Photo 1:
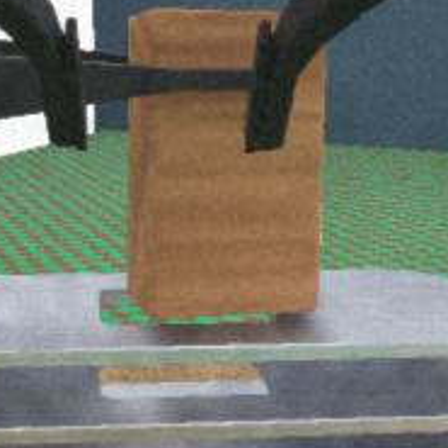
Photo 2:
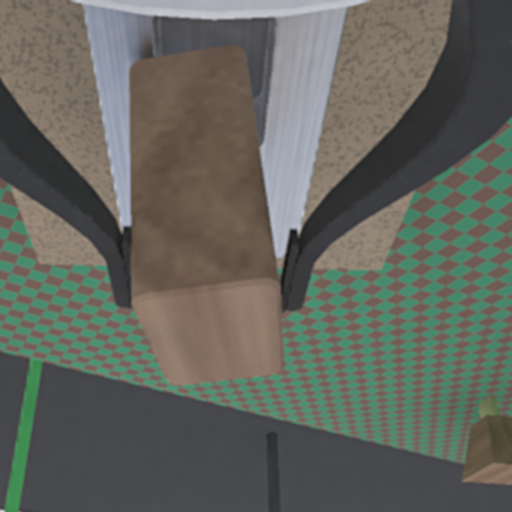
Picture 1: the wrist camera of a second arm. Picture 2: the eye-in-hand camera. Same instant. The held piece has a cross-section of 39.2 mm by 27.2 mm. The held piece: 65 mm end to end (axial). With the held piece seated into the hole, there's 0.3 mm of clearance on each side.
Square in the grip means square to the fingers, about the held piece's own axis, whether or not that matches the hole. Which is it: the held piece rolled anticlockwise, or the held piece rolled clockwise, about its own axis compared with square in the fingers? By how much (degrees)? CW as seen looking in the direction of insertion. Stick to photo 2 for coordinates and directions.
8° anticlockwise
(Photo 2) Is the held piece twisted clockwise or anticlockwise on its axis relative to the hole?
Anticlockwise
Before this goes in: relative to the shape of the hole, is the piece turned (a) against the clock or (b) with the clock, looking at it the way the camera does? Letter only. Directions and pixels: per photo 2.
a
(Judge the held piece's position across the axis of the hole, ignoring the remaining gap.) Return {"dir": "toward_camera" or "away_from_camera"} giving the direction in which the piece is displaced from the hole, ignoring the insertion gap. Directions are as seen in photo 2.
{"dir": "away_from_camera"}
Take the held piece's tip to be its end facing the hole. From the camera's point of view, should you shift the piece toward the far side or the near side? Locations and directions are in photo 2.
The near side
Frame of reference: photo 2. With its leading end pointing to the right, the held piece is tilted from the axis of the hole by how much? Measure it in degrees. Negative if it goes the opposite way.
-5
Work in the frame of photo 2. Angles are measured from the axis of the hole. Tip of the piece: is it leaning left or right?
Left.
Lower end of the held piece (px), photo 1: [219, 302]
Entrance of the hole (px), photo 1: [184, 304]
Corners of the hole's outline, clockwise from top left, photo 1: [97, 289], [256, 286], [280, 321], [100, 325]
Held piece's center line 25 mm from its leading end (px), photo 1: [221, 193]
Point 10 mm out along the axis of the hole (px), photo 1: [184, 262]
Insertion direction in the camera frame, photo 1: [-0.01, 0.98, 0.20]
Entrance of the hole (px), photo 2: [213, 87]
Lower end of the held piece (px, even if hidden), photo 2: [197, 118]
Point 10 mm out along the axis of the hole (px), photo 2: [212, 116]
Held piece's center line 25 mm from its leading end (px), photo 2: [203, 193]
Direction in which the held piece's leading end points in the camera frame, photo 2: [-0.06, -0.88, 0.47]
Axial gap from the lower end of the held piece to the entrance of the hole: 2 mm
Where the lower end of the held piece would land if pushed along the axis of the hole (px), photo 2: [197, 113]
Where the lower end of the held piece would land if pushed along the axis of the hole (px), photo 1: [219, 309]
